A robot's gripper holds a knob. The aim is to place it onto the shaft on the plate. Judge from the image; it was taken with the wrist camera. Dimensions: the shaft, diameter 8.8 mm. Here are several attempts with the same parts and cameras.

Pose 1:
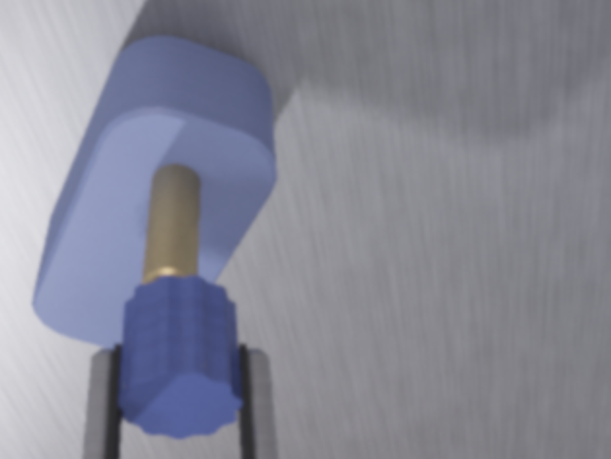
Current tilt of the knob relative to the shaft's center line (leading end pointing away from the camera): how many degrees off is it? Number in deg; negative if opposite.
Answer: -3
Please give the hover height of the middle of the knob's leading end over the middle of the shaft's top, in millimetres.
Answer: 5 mm

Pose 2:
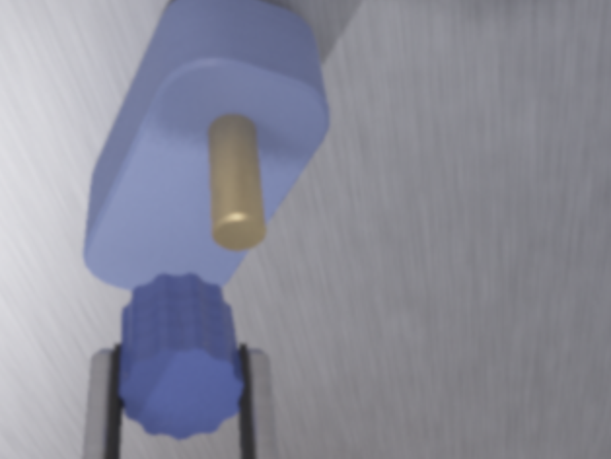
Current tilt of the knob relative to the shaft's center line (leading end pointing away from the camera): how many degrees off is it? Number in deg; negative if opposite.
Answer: 13
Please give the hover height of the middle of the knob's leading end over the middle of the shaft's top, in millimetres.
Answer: 14 mm

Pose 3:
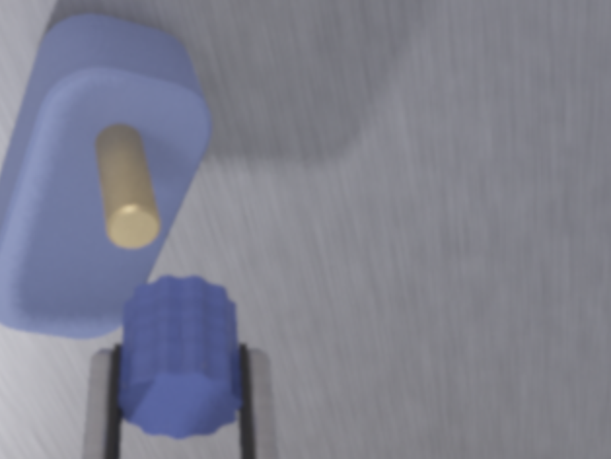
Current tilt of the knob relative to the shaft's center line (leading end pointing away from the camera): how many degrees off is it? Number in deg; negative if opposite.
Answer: -7
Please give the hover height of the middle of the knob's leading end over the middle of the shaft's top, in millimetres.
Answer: 16 mm

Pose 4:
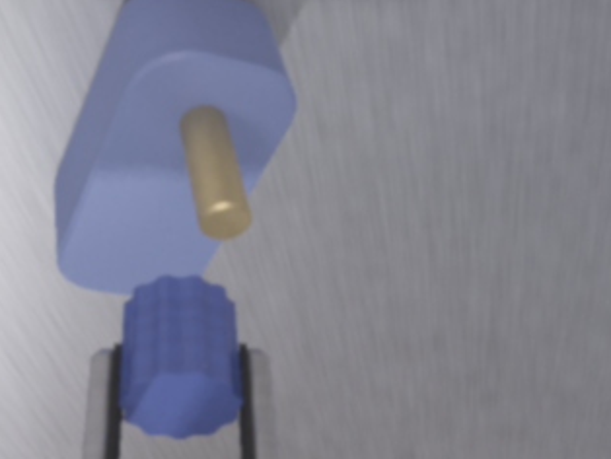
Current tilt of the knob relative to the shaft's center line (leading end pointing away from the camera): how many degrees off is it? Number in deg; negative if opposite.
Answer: 1
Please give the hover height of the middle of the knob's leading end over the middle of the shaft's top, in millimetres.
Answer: 15 mm

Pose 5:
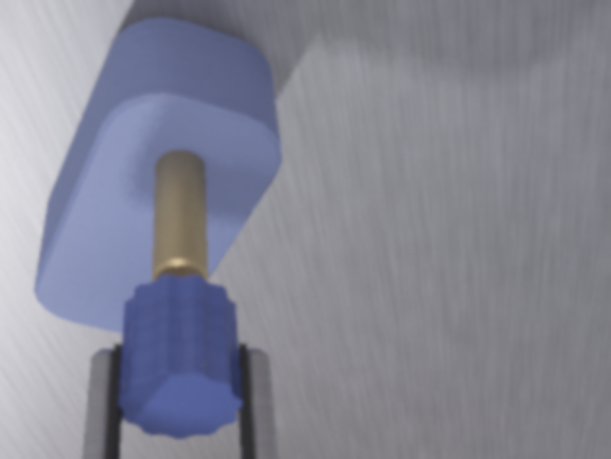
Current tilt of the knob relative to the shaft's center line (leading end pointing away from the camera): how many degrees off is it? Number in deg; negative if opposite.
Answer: 0
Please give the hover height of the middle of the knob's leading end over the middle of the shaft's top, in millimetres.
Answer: 5 mm

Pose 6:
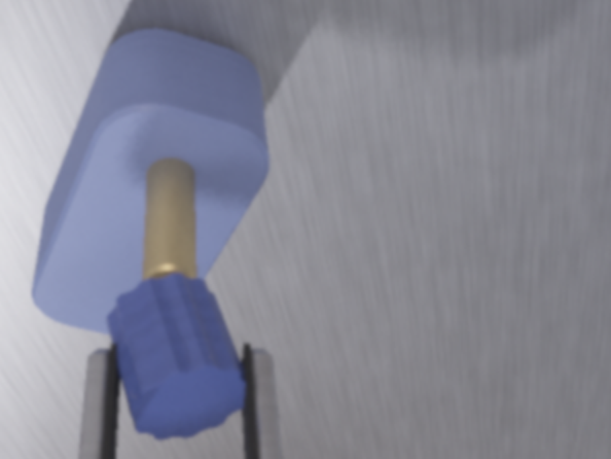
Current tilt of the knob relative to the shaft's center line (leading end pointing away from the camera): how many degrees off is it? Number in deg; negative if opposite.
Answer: 1
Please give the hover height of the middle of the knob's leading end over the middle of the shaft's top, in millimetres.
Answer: 8 mm

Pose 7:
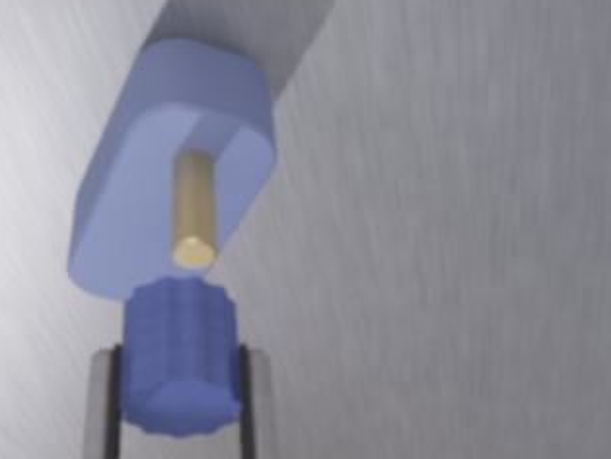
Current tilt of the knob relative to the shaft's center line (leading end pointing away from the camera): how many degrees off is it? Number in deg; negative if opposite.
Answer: -4
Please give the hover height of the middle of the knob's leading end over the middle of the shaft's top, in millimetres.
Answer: 28 mm

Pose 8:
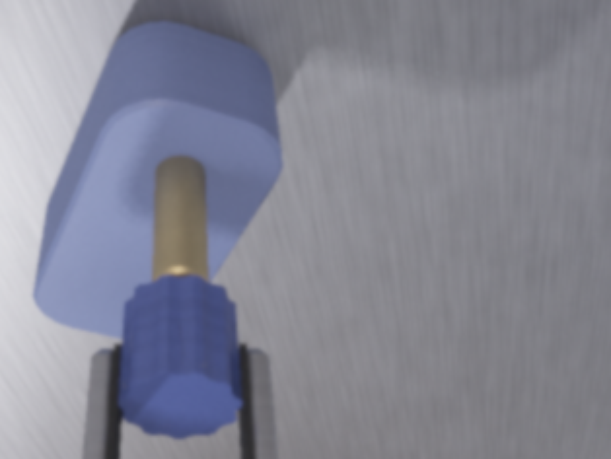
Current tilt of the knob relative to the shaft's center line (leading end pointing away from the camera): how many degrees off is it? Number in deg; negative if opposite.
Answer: 0
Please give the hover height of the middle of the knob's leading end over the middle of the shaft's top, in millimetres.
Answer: 4 mm
